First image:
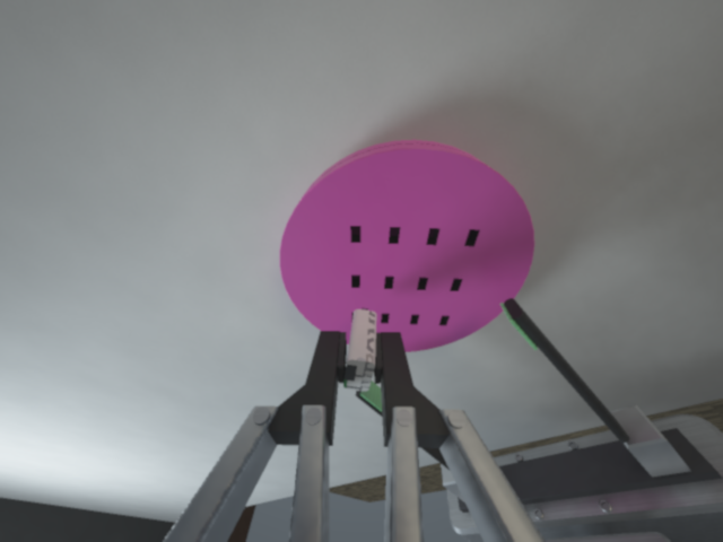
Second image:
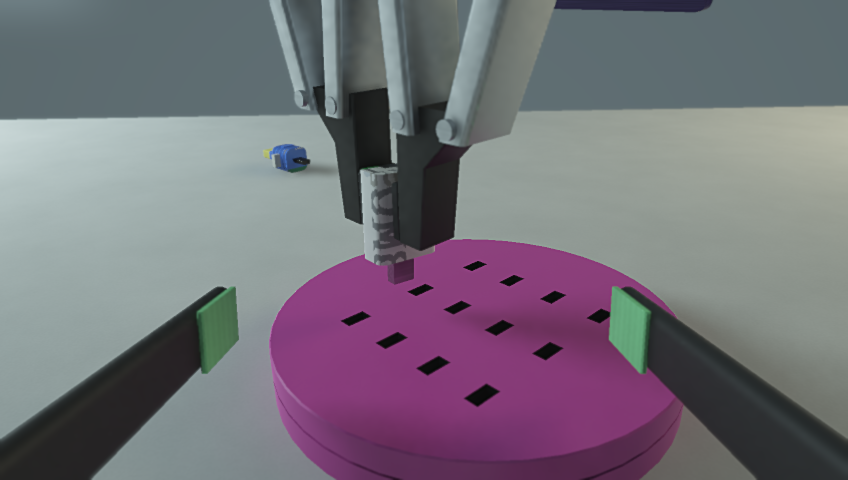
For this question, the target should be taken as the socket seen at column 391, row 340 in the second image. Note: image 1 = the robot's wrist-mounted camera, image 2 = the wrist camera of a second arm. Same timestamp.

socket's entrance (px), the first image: (385, 318)
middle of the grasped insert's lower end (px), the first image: (364, 313)
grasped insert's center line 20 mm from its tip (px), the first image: (360, 348)
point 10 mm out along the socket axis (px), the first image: (385, 333)
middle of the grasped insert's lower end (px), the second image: (401, 280)
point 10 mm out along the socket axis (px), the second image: (390, 306)
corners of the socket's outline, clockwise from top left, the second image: (375, 342), (397, 331), (408, 337), (385, 349)
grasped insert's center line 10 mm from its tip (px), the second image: (400, 246)
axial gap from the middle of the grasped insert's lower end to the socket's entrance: 9 mm
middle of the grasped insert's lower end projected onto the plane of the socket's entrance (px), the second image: (402, 307)
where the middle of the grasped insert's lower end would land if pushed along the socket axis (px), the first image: (364, 299)
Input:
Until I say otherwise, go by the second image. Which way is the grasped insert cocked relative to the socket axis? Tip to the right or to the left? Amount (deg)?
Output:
0°
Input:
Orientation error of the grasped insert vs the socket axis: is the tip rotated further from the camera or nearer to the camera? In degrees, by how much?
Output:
nearer, 3°
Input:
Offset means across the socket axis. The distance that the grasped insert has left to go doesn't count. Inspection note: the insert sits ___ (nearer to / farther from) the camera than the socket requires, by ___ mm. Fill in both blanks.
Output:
Farther from, 17 mm
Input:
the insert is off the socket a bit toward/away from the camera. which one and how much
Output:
away, 17 mm
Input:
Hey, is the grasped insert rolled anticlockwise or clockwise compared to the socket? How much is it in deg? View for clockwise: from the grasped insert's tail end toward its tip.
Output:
clockwise, 6°
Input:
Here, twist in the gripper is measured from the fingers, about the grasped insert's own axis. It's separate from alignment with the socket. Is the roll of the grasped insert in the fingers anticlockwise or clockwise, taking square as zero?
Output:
clockwise
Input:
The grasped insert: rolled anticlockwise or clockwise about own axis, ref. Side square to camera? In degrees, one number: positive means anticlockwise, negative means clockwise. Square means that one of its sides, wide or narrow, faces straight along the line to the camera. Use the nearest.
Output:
34
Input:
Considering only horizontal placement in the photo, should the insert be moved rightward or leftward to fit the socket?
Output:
It should be moved leftward.
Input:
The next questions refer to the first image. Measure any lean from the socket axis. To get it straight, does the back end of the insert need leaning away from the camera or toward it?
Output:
Away from the camera
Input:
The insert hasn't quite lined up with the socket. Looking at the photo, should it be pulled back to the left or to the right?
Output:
It should be pulled back to the right.
